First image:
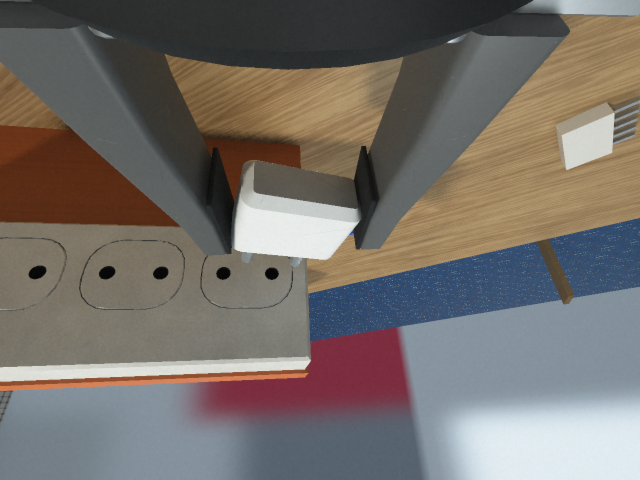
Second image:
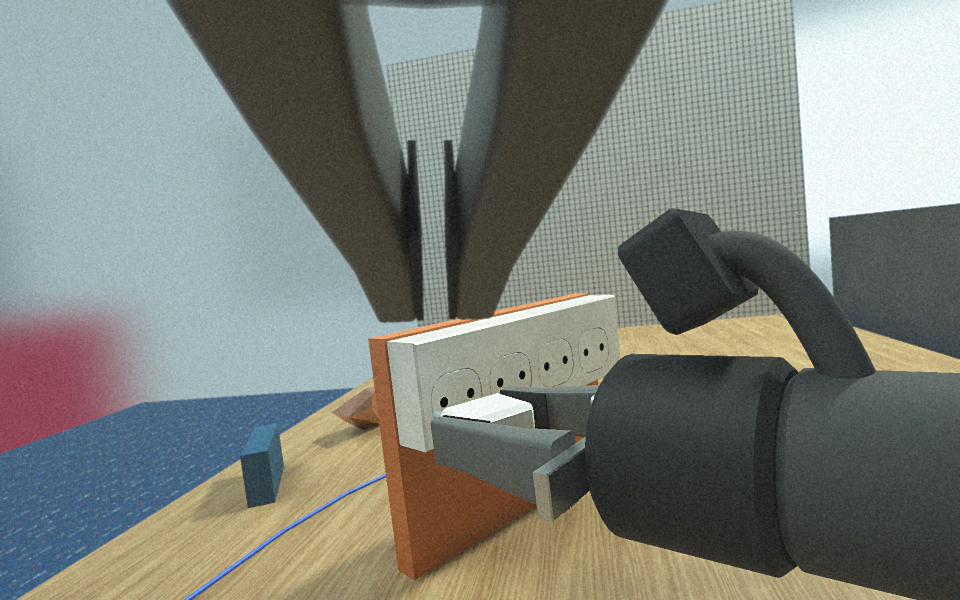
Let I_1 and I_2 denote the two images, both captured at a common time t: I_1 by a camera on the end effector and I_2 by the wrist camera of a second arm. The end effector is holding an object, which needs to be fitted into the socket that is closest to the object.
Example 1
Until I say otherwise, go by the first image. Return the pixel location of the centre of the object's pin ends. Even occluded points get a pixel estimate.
[270, 260]
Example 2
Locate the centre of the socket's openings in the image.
[247, 273]
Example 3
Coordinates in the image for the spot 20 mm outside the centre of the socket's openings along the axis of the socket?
[245, 250]
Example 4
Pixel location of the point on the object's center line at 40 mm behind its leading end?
[299, 201]
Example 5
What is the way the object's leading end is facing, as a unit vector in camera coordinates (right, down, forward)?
[-0.34, 0.49, 0.80]
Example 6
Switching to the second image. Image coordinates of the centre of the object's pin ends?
[452, 409]
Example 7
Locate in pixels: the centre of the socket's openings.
[457, 397]
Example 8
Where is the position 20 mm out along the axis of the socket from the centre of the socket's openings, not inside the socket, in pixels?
[484, 401]
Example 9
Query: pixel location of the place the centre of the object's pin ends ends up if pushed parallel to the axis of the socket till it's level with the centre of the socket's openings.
[445, 408]
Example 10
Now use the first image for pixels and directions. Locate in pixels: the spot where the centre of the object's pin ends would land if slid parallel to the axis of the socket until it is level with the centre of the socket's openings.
[270, 265]
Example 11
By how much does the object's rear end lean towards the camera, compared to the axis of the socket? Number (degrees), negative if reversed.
0
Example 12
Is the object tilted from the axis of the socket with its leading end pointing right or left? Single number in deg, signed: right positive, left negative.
-12
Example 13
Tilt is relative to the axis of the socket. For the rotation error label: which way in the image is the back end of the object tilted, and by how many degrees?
Right, 12°
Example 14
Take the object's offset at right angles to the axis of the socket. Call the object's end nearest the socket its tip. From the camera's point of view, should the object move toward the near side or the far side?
Toward the near side.
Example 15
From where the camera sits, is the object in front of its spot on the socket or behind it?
behind
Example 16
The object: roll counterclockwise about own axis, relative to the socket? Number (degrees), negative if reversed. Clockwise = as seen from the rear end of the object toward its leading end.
1
